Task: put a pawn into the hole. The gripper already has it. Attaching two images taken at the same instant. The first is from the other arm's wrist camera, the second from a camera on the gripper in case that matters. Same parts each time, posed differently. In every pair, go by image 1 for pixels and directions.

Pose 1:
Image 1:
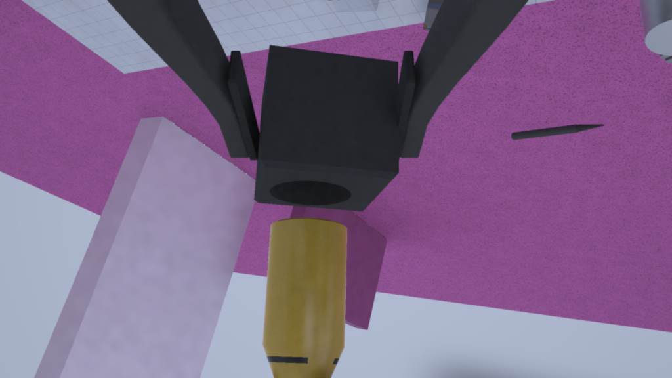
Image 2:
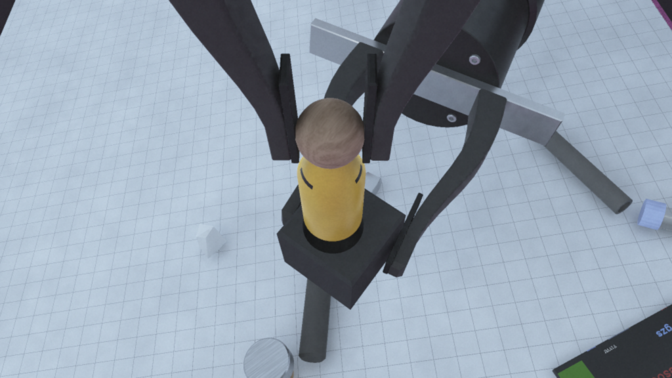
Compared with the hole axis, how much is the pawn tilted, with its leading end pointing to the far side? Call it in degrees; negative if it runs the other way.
0

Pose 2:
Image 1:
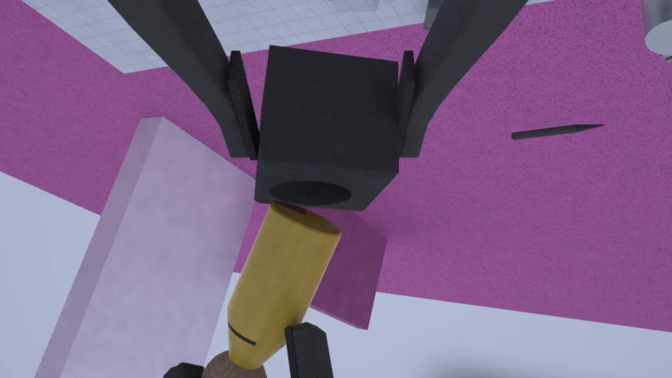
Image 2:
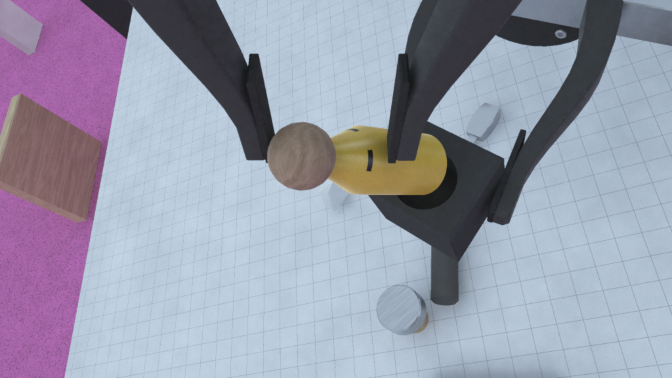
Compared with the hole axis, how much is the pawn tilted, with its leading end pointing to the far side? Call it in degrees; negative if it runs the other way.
-28

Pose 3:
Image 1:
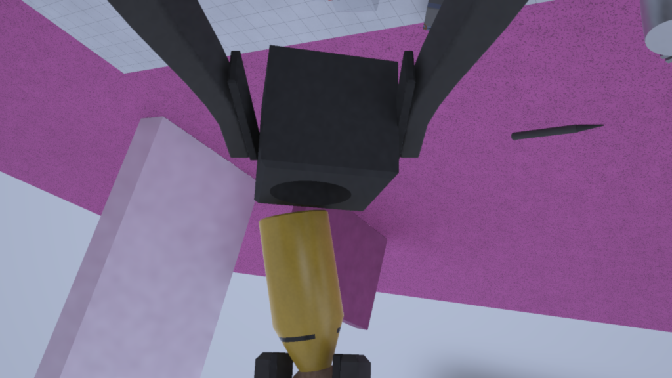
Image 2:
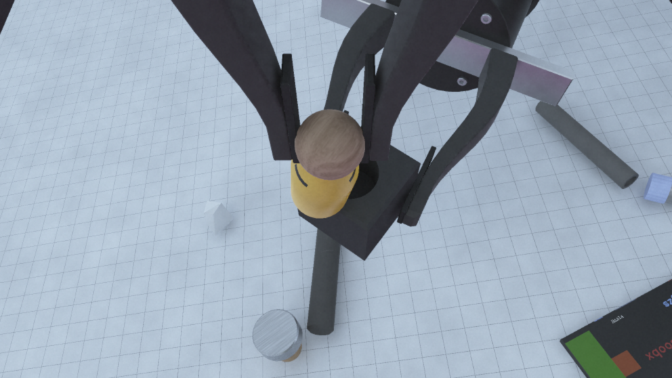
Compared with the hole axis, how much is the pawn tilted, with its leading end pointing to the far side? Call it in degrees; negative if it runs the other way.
-9
